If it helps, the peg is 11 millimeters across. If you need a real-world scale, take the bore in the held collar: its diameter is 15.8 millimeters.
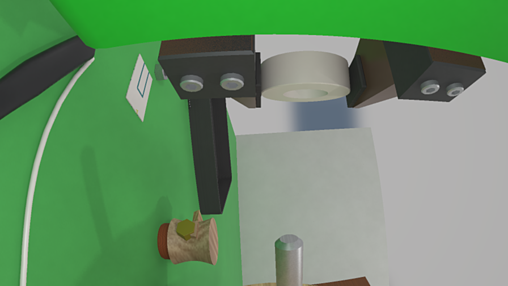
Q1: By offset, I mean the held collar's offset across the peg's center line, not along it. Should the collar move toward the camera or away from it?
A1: toward

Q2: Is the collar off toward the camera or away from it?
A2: away

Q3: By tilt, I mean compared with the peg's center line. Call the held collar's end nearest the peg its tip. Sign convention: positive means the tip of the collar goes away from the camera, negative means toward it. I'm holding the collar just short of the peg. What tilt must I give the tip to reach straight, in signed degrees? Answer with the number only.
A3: 11

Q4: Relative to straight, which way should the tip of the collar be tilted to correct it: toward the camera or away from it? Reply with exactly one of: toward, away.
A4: away

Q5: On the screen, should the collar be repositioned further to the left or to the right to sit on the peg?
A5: It should be repositioned further to the left.

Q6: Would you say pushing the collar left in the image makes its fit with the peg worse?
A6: No

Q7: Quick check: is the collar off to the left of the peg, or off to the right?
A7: It's off to the right.
